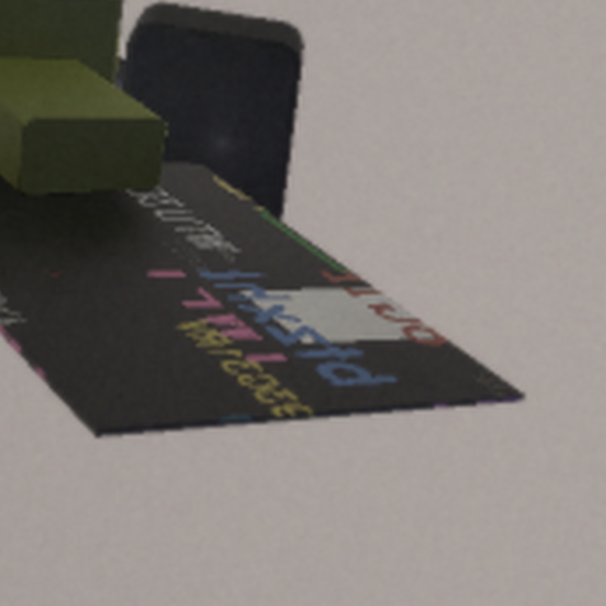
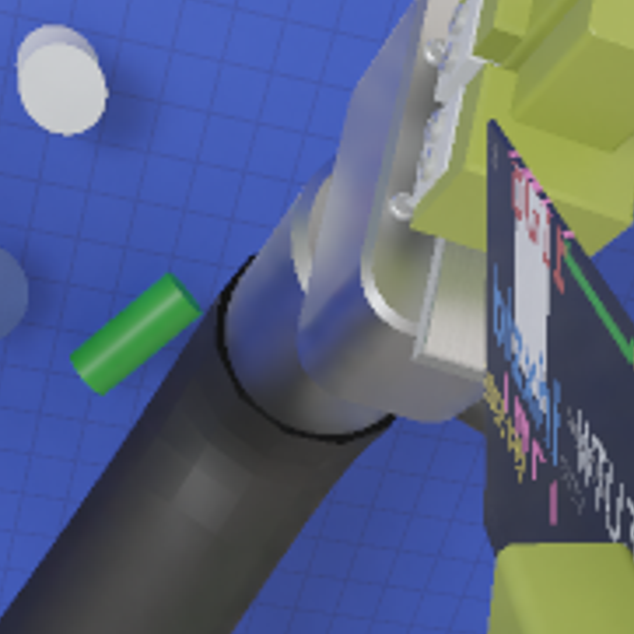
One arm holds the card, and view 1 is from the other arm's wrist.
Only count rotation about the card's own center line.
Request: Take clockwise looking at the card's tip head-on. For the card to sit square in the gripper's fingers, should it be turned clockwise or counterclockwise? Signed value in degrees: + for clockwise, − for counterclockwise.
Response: -5
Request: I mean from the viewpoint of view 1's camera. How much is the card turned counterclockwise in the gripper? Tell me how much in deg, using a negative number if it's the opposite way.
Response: -5
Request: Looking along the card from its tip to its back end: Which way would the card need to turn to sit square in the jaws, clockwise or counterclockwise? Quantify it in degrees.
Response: Counterclockwise, 5°
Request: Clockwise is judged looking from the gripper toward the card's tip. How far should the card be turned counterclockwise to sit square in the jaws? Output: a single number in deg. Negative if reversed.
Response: -5
